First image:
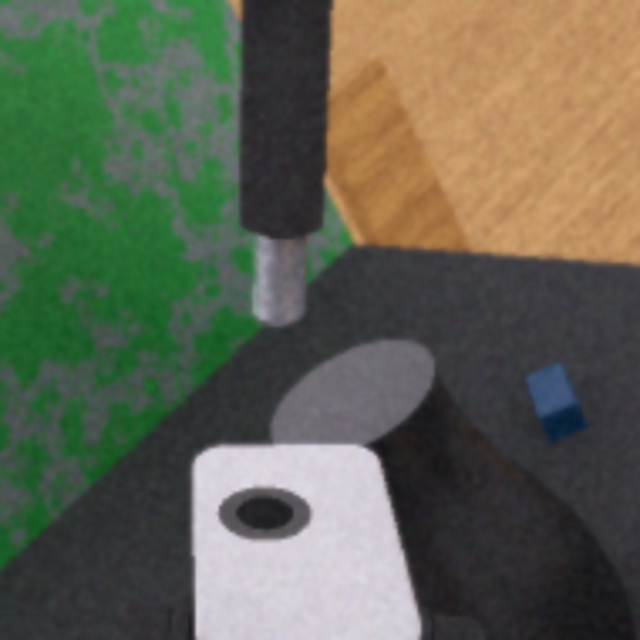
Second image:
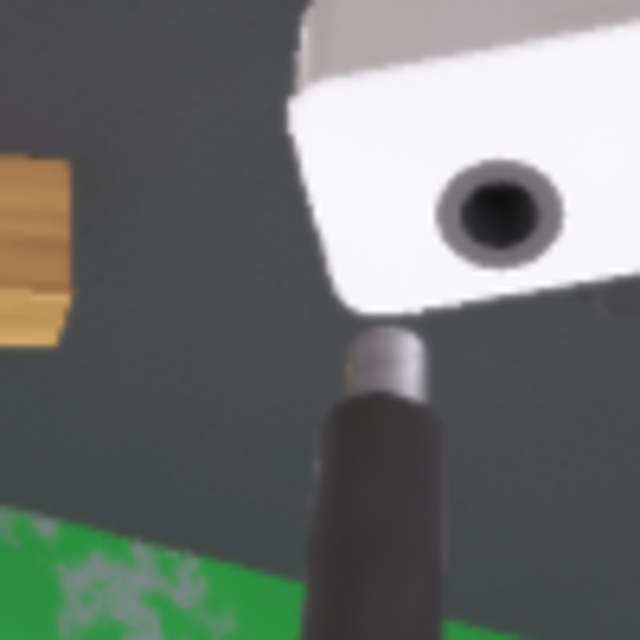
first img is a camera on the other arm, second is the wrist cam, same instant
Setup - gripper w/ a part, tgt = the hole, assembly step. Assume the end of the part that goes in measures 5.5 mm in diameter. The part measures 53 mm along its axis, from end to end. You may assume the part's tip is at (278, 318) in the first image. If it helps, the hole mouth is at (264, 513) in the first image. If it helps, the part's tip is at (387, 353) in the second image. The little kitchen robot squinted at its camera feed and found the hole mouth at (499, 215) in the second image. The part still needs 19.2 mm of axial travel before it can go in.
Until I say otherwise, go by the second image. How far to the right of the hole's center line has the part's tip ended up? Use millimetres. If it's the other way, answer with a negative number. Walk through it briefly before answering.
Tip at (387, 353), hole at (499, 215)
Gap along the axis ≈ 19.2 mm
Pushed straight in, it lands at (394, 215)
Its miss has a component of 105.6 px to the left
Scale that way ≈ 12.93 px/mm
Offset = 105.6 / 12.93 = 8.2 mm
Final answer: -8.2

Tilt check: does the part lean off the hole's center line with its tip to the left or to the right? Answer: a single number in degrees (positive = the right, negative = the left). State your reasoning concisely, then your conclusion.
Tip at (387, 353)
20 mm back along its center line: (378, 528)
If it were straight, that would be at (378, 528)
The difference has a component of 0.0 px to the right
At about 15.82 px/mm, that's 0.0 / 15.82 = 0.0 mm
Its rear end leans asin(0.0 / 20) = 0° that way
Final answer: 0
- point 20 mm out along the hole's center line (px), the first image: (268, 346)
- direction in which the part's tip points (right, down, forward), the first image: [-0.03, 0.90, 0.44]
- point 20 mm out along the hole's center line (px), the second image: (503, 359)
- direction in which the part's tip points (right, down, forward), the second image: [0.03, -0.51, 0.86]
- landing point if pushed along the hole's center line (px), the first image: (274, 471)

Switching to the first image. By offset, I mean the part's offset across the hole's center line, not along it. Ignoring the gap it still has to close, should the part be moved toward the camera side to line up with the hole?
Yes
